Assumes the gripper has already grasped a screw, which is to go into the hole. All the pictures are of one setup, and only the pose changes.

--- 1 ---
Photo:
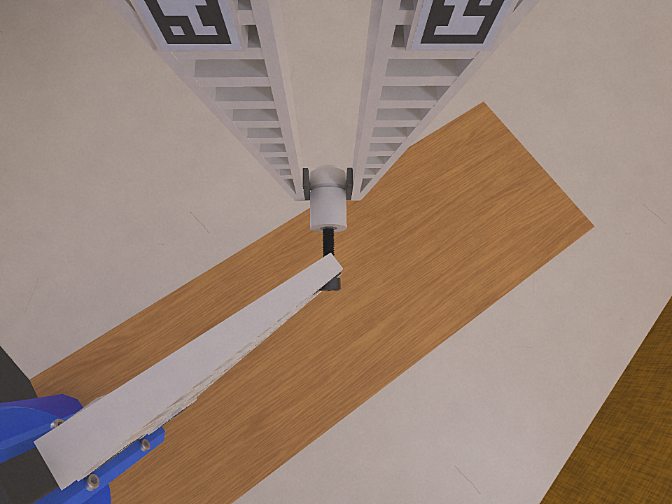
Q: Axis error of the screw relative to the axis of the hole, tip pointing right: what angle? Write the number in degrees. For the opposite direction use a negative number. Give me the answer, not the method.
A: 0.0
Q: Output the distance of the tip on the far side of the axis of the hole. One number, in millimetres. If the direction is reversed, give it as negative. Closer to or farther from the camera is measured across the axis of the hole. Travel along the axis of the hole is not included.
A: 0.0
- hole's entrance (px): (328,228)
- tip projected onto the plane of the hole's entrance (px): (328,228)
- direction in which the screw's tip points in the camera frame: [-0.01, -0.98, 0.18]

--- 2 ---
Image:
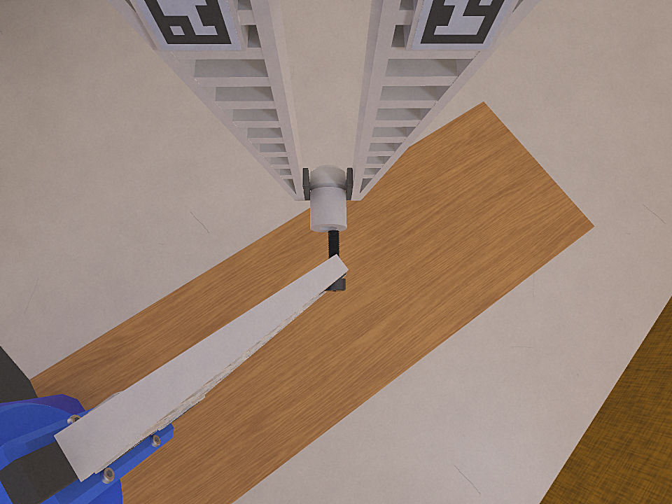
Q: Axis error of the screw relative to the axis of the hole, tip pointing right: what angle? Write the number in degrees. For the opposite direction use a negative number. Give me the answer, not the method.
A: 0.0
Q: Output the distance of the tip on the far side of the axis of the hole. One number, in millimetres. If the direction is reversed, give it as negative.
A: 4.6
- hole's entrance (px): (328,228)
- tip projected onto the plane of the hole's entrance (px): (333,230)
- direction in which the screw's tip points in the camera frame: [-0.01, -0.98, 0.18]

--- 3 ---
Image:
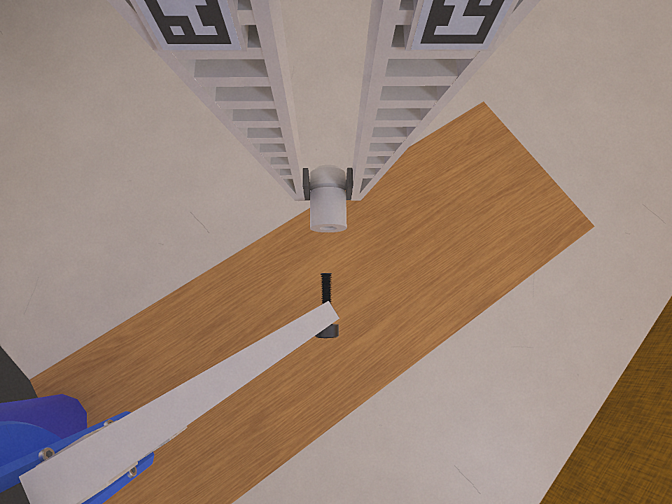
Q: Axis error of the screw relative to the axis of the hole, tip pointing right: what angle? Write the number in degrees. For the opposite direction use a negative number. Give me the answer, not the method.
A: -0.1
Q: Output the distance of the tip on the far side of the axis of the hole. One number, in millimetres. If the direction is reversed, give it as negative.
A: 0.7
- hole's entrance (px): (328,228)
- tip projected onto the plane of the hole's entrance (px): (325,228)
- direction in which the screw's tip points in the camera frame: [-0.01, -0.99, 0.13]

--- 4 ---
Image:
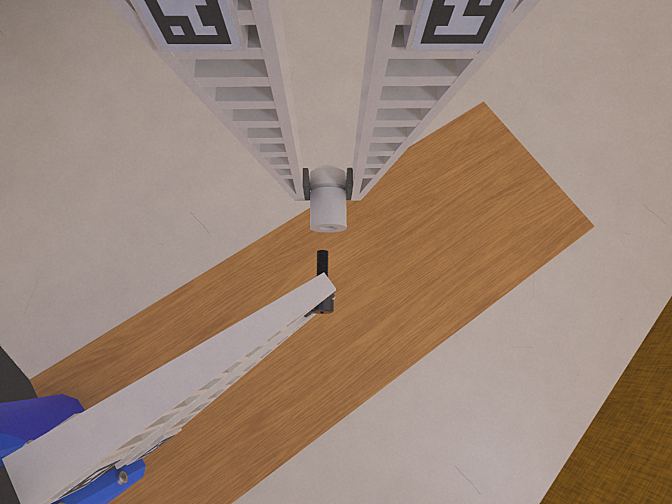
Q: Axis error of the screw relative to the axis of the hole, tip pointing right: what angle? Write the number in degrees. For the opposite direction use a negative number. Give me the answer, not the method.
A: 1.0
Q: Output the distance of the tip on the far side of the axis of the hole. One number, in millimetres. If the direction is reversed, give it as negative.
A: 2.8
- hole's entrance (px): (328,228)
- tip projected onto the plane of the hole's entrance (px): (322,230)
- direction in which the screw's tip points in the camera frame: [0.00, -0.95, 0.30]

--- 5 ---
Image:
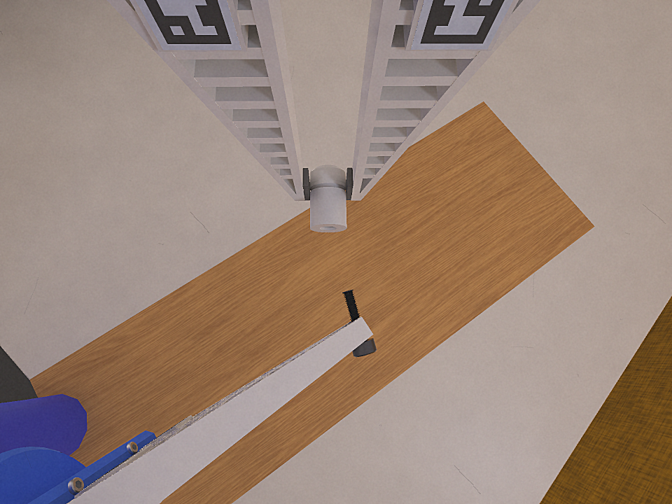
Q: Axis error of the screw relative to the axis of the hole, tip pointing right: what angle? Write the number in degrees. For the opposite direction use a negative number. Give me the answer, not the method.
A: -14.6
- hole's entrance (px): (328,228)
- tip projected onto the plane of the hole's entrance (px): (346,228)
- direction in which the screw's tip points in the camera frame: [-0.27, -0.95, 0.17]

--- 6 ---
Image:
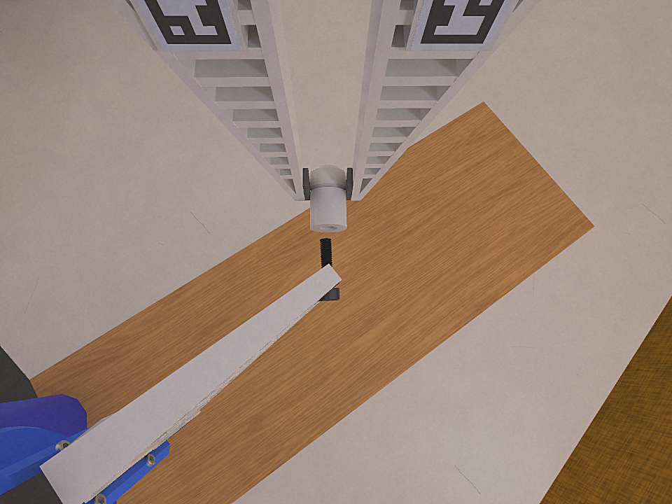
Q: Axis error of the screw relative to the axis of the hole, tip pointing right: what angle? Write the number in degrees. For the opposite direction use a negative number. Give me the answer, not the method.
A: -1.9
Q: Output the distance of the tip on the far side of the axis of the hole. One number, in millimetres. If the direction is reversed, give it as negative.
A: 1.2
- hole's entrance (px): (328,228)
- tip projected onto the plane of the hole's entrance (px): (325,229)
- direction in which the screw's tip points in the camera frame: [-0.05, -0.98, 0.17]

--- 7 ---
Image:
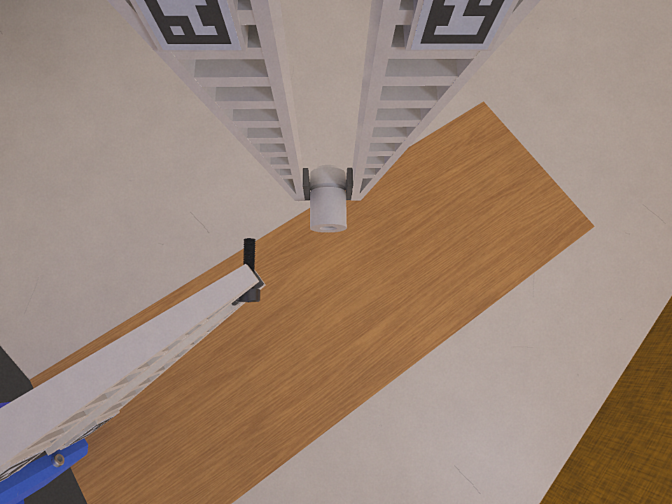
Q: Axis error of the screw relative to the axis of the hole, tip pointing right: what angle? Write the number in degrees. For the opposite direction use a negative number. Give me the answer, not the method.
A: 0.0
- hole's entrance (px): (328,228)
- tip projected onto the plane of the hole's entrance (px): (250,228)
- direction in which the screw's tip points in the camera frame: [-0.01, -0.98, 0.18]

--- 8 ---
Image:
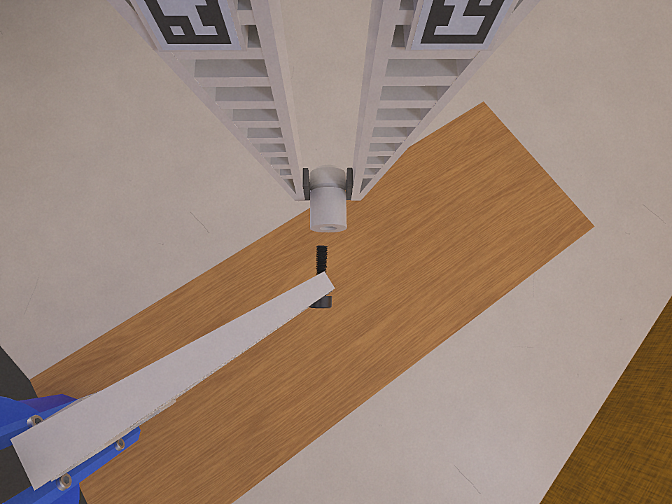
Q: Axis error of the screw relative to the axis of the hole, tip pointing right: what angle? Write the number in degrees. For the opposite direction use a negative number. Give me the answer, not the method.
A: 2.3
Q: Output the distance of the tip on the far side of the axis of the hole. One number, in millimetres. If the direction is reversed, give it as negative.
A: 1.7
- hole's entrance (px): (328,228)
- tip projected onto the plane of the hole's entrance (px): (321,229)
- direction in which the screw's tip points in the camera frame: [0.03, -0.99, 0.12]
